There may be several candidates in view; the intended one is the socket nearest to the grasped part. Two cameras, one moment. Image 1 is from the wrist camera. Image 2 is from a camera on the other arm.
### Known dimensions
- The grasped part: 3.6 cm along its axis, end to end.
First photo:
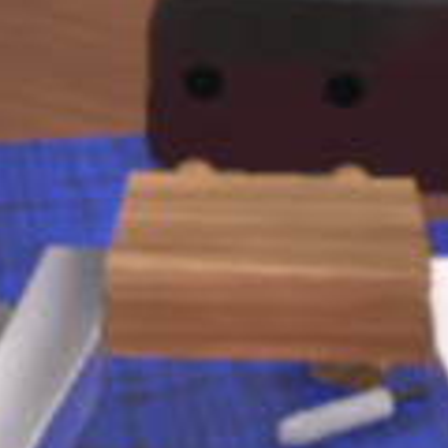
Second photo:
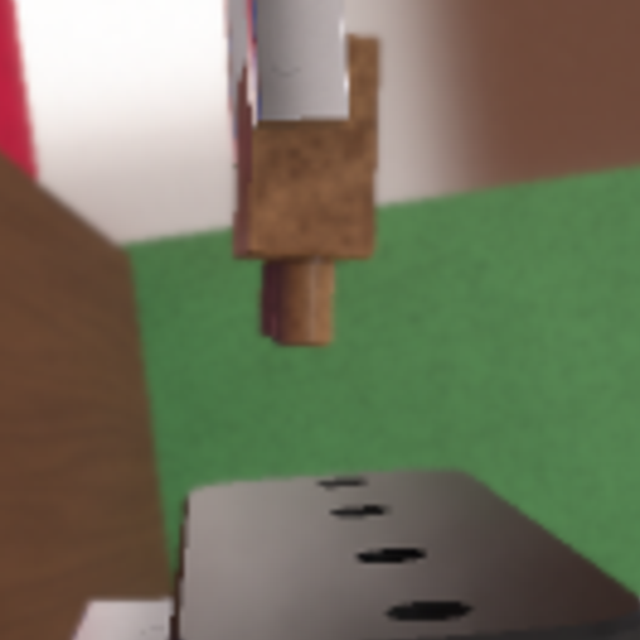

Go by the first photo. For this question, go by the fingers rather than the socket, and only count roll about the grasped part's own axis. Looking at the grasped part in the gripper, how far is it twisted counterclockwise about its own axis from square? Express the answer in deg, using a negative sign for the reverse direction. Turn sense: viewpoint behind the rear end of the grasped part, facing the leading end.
0

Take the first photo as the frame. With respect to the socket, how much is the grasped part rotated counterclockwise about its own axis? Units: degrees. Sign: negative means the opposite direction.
+1

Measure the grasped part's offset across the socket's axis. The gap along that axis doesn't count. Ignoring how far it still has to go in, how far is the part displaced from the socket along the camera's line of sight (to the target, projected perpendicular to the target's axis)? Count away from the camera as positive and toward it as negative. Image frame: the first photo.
+6.2 mm

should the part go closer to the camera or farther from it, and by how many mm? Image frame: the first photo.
closer to the camera, 6.2 mm

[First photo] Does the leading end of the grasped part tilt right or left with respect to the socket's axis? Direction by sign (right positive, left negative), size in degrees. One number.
0

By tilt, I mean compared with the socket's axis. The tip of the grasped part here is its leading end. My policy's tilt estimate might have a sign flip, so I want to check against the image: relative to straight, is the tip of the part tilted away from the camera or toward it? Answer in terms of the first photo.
The tip is tilted away from the camera.

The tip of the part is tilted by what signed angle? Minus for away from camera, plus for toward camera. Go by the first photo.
-5°
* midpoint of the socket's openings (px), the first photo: (273, 86)
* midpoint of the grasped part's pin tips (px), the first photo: (272, 182)
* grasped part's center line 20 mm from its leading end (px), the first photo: (269, 249)
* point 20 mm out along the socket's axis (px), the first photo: (271, 148)
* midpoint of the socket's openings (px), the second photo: (350, 496)
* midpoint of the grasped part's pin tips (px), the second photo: (293, 341)
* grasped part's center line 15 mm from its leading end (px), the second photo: (296, 223)
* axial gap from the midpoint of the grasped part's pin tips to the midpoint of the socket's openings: 20.3 mm
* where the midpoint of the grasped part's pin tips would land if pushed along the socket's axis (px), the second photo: (302, 500)
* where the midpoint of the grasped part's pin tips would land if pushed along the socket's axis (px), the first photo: (274, 117)

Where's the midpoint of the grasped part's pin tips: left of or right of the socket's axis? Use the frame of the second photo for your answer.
left
